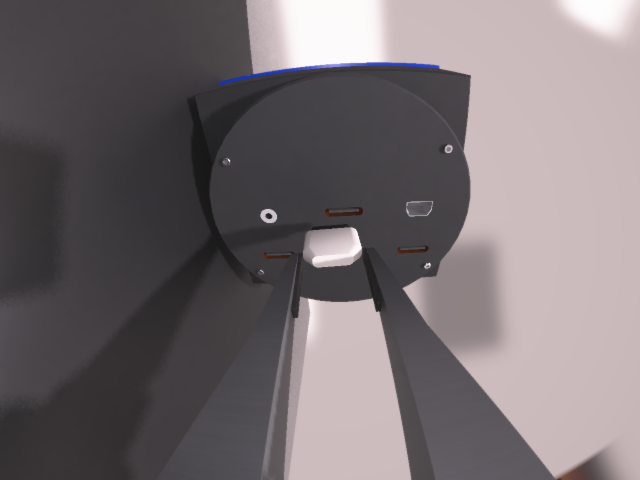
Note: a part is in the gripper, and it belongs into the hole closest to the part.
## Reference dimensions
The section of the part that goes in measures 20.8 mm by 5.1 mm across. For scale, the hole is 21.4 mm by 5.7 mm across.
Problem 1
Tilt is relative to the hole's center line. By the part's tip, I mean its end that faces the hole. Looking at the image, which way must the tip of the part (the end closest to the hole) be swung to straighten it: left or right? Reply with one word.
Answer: right
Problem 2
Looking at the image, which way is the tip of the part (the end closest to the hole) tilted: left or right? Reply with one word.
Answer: left
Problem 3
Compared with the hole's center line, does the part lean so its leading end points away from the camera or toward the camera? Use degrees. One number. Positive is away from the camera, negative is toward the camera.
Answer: 12
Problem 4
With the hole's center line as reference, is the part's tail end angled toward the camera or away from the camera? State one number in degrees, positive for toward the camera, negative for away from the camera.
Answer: 12
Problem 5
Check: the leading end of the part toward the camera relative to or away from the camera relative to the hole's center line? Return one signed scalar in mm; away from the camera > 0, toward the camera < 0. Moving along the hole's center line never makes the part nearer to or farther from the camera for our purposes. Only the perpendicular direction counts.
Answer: 3.4
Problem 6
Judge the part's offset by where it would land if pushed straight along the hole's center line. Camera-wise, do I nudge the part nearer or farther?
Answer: nearer
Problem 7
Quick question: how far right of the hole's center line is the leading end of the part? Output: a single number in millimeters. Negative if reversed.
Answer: -7.3
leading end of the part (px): (330, 229)
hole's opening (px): (343, 211)
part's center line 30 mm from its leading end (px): (332, 259)
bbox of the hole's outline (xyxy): [324, 206, 362, 216]
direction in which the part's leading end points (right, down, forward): [0.00, -0.46, 0.89]
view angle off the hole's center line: 33°
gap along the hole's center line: 11.8 mm
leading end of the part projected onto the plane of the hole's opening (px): (330, 216)
